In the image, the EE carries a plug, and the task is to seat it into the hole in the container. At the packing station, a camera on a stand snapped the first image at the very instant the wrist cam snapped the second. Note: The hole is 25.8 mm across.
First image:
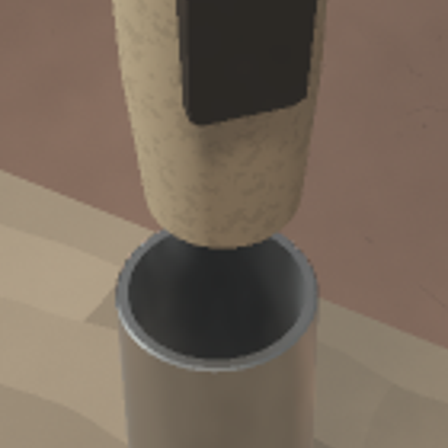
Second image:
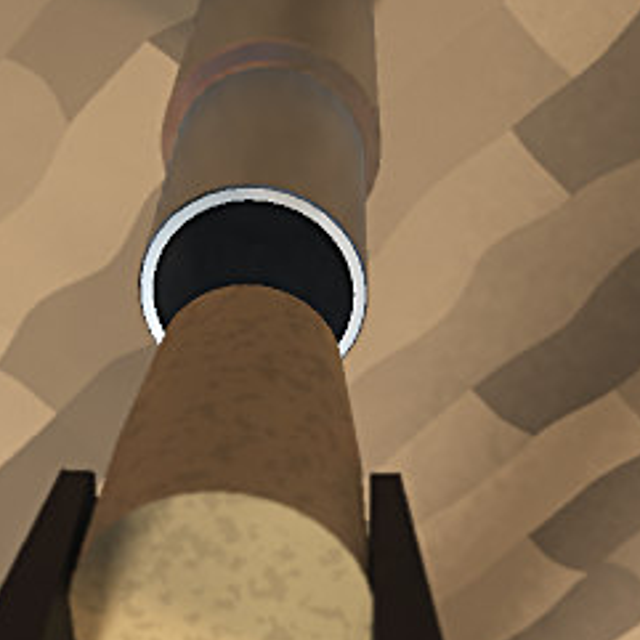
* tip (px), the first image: (223, 189)
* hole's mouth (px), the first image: (217, 290)
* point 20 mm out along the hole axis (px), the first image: (214, 195)
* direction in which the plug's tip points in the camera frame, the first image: [-0.03, 0.60, 0.80]
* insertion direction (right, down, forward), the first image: [-0.03, 0.60, 0.80]
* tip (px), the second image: (249, 370)
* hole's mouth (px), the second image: (253, 296)
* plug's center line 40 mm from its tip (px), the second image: (225, 580)
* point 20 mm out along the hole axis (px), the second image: (244, 371)
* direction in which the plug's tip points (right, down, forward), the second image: [0.02, -0.60, 0.80]
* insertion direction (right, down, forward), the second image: [0.02, -0.60, 0.80]
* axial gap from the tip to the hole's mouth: 21.7 mm
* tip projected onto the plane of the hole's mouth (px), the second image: (259, 288)
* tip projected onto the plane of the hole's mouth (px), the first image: (225, 292)
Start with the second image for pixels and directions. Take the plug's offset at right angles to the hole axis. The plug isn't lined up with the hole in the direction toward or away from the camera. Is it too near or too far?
Too near
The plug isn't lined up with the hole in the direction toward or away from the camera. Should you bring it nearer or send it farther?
Farther
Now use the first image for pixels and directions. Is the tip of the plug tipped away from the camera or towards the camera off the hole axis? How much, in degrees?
0 deg
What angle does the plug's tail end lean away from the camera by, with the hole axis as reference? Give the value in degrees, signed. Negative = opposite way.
0
